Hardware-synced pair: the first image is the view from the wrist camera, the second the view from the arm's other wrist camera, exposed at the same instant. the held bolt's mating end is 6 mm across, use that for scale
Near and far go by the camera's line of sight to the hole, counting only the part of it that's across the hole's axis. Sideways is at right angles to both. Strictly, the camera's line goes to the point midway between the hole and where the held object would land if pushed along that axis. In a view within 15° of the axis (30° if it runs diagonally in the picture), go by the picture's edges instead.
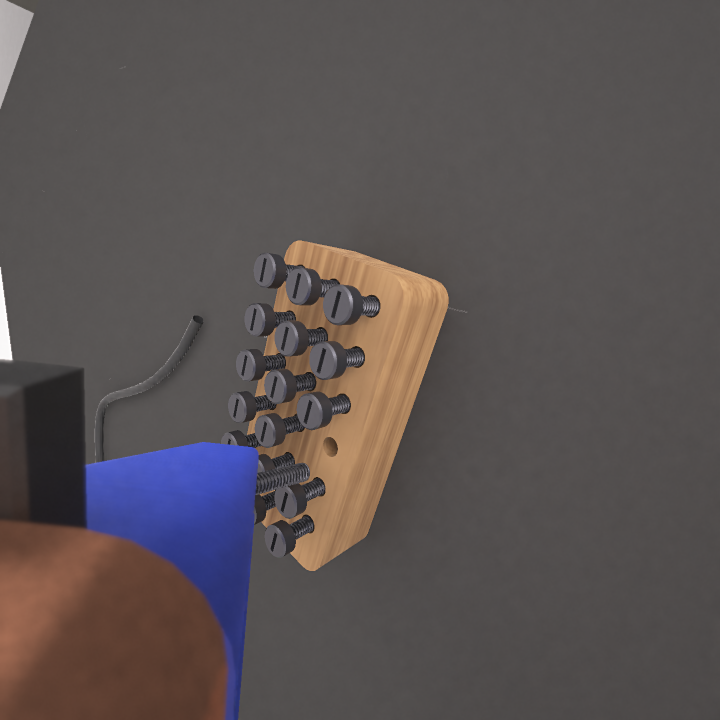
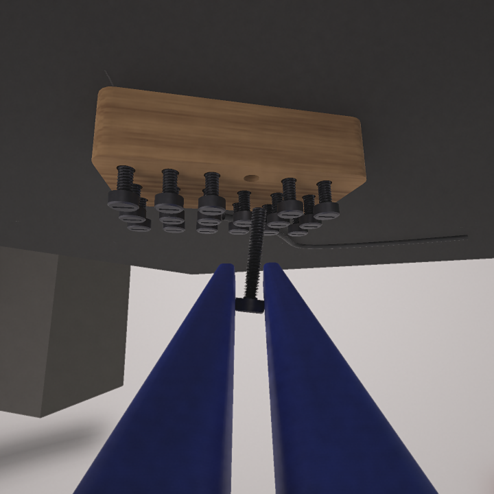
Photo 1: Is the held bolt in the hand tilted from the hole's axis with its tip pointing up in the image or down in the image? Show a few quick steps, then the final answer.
Tip at [303, 471]
10 mm back along its center line: [279, 478]
If it were straight, that would be at [278, 481]
The difference has a component of 3.1 px up in the image
At about 3.46 px/mm, that's 3.1 / 3.46 = 0.9 mm
Its tail end leans asin(0.9 / 10) = 5° that way, so its tip points down in the image
So: down
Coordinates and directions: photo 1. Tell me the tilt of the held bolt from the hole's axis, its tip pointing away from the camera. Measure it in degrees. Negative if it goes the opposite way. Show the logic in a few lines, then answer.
Tip at [303, 471]
10 mm back along its center line: [279, 478]
If it were straight, that would be at [278, 481]
The difference has a component of 1.8 px closer to the camera
At about 2.05 px/mm, that's 1.8 / 2.05 = 0.9 mm
Its tail end leans asin(0.9 / 10) = 5° that way, so its tip points farther from the camera
So: 5
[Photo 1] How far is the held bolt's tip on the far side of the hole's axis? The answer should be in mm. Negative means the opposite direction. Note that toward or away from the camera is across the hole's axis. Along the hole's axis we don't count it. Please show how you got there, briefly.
Photo 1: tip at [303, 471], hole at [330, 446]
Photo 2: tip at [259, 209], hole at [251, 178]
Let g be the gap along the axis, d the offset away from photo 1's camera, and s the offset downward in photo 1
s ≈ 4.6 mm
In photo 1 it looks 10.3 mm out along the axis: 0.73 g + 0.69 d - 0.02 s = 10.3
In photo 2 it looks 3.0 mm across the axis (right is positive): 0.56 d + 0.83 s = 3.0
Solving: g = 15.6 mm, d = -1.5 mm
So: -1.5
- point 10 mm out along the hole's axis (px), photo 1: [309, 454]
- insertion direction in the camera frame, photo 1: [0.63, -0.08, 0.77]
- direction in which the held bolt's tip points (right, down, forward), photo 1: [0.60, 0.04, 0.80]
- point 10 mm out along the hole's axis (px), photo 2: [252, 200]
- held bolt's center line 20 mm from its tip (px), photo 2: [254, 256]
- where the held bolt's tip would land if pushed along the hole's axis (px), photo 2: [258, 174]
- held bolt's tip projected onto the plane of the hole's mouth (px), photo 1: [337, 458]
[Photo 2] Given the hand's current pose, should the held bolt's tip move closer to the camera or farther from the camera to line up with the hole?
farther
